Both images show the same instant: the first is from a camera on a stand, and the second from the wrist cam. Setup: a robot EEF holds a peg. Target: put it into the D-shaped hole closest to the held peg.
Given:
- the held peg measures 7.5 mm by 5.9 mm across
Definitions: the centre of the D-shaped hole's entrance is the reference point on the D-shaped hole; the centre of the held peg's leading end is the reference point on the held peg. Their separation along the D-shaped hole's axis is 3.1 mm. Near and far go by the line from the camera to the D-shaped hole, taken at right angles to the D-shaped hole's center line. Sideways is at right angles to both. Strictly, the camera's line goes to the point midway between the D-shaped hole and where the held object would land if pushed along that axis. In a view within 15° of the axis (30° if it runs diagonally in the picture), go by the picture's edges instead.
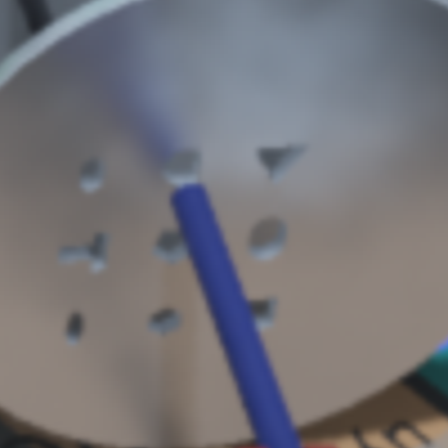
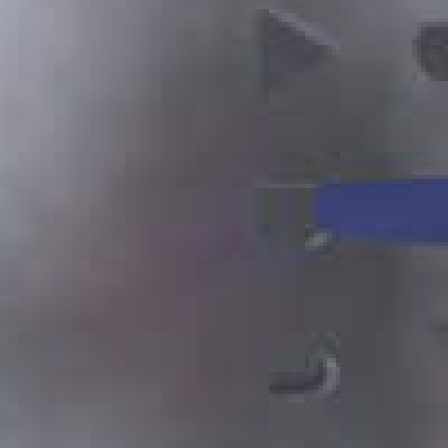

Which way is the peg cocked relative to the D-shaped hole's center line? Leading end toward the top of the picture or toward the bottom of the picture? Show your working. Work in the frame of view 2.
Leading end at (345, 205)
20 mm back along its center line: (406, 204)
If it were straight, that would be at (401, 195)
The difference has a component of 8.9 px toward the bottom of the picture
At about 10.72 px/mm, that's 8.9 / 10.72 = 0.8 mm
Its tail end leans asin(0.8 / 20) = 2° that way, so its leading end points toward the top of the picture
So: up

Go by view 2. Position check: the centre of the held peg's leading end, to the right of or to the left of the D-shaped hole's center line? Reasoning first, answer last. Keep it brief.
Leading end at (345, 205), D-shaped hole at (295, 210)
Gap along the axis ≈ 3.1 mm
Pushed straight in, it lands at (338, 206)
Its miss has a component of 42.9 px right
Scale that way ≈ 9.37 px/mm
Offset = 42.9 / 9.37 = 4.6 mm
So: right

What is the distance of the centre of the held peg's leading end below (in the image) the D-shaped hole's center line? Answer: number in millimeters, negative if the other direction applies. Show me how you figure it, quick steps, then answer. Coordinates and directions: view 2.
Leading end at (345, 205), D-shaped hole at (295, 210)
Gap along the axis ≈ 3.1 mm
Pushed straight in, it lands at (338, 206)
Its miss has a component of 5.2 px toward the top of the picture
Scale that way ≈ 9.4 px/mm
Offset = 5.2 / 9.4 = 0.6 mm
So: -0.6

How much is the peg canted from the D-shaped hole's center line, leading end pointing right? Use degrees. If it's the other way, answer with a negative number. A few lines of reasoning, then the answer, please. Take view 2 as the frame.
Leading end at (345, 205)
20 mm back along its center line: (406, 204)
If it were straight, that would be at (401, 195)
The difference has a component of 4.7 px right
At about 10.41 px/mm, that's 4.7 / 10.41 = 0.5 mm
Its tail end leans asin(0.5 / 20) = 1° that way, so its leading end points left
So: -1
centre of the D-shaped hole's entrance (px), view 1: (186, 167)
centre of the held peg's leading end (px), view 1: (189, 196)
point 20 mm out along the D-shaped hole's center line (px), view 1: (217, 237)
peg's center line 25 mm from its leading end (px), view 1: (223, 288)
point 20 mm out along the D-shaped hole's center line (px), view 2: (344, 201)
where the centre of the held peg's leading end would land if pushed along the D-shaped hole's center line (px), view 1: (185, 186)

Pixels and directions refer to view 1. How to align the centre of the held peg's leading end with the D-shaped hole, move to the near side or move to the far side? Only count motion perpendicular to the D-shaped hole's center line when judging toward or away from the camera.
near side

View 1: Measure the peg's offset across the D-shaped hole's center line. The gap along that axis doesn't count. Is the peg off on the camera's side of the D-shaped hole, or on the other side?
the other side
